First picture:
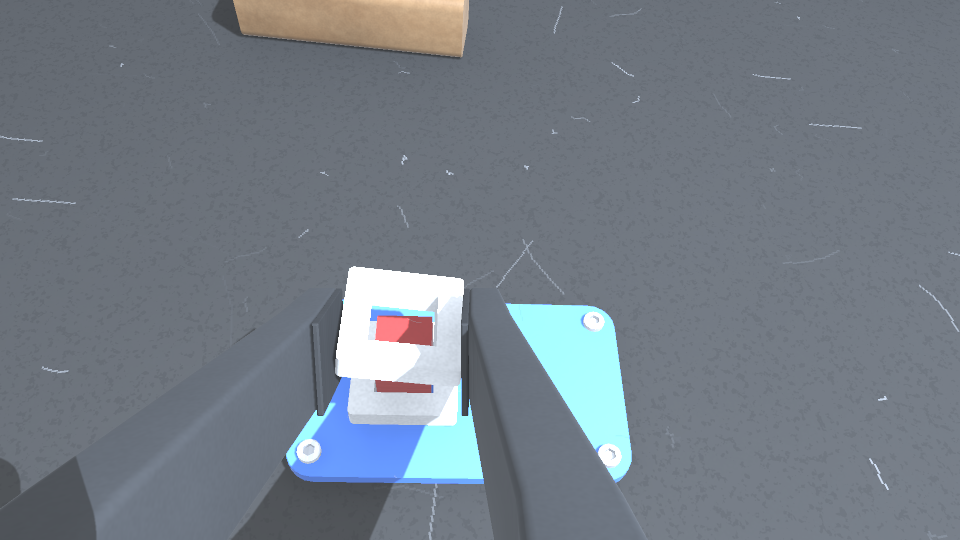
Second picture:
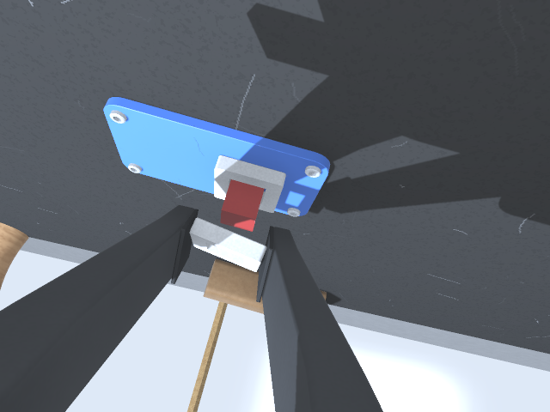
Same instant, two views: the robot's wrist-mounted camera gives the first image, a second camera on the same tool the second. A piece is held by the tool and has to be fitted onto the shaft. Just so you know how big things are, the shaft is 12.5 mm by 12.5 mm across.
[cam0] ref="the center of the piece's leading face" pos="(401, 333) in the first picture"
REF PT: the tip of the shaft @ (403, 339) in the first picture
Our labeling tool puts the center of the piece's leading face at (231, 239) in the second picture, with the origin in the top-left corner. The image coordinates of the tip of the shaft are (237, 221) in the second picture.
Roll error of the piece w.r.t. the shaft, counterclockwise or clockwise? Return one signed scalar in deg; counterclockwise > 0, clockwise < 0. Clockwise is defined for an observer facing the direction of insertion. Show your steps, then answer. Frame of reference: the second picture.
Across its leading end, its midline runs from (198, 225) to (264, 252)
Matched to the shaft, that would run from (198, 225) to (264, 252)
So it's rolled about 0°
So: 0
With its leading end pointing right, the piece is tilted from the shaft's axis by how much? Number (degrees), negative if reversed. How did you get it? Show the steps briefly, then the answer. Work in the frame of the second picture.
Leading end at (231, 239)
10 mm back along its center line: (219, 265)
If it were straight, that would be at (223, 266)
The difference has a component of 3.6 px left
At about 2.95 px/mm, that's 3.6 / 2.95 = 1.2 mm
Its tail end leans asin(1.2 / 10) = 7° that way, so its leading end points right
So: 7
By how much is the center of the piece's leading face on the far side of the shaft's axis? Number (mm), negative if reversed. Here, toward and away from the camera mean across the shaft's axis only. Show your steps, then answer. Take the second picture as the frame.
The second picture: leading end at (231, 239), shaft at (237, 221)
The first picture: leading end at (401, 333), shaft at (403, 339)
Let g be the gap along the axis, d the offset away from the second picture's camera, and s the offset to the right in the second picture
s ≈ -0.2 mm
In the second picture it looks 6.6 mm out along the axis: 0.93 g + 0.37 d = 6.6
In the first picture it looks 1.4 mm out along the axis: 0.51 g + 0.85 d + 0.14 s = 1.4
Solving: g = 8.4 mm, d = -3.4 mm
So: -3.4
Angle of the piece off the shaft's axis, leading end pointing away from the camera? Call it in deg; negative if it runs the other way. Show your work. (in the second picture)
Leading end at (231, 239)
10 mm back along its center line: (219, 265)
If it were straight, that would be at (223, 266)
The difference has a component of 1.1 px away from the camera
At about 0.79 px/mm, that's 1.1 / 0.79 = 1.4 mm
Its tail end leans asin(1.4 / 10) = 8° that way, so its leading end points towards the camera
So: -8
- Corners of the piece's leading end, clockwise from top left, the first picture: (348, 283), (460, 295), (459, 388), (334, 376)
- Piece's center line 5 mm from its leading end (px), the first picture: (403, 318)
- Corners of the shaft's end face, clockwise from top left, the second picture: (221, 210), (255, 219), (252, 231), (220, 222)
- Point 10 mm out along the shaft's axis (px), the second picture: (229, 246)
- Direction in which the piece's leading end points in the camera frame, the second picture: [0.37, -0.88, 0.30]
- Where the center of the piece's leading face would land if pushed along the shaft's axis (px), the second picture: (237, 217)
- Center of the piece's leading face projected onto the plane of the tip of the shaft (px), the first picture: (402, 353)
